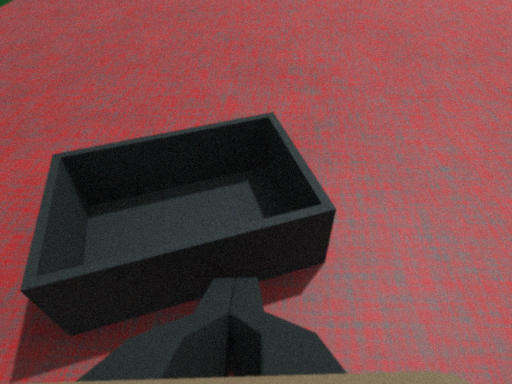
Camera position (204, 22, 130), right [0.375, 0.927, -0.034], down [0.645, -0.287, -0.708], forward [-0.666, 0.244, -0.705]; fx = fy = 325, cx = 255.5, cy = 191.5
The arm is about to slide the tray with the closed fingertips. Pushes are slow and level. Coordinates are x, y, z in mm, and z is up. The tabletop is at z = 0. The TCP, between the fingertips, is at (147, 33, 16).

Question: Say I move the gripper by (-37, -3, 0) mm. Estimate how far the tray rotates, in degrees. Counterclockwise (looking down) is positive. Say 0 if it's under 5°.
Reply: 0

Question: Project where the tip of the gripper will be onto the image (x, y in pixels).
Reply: (203, 232)

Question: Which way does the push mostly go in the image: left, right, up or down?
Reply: up

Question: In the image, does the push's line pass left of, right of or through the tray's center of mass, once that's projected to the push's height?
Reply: Through it
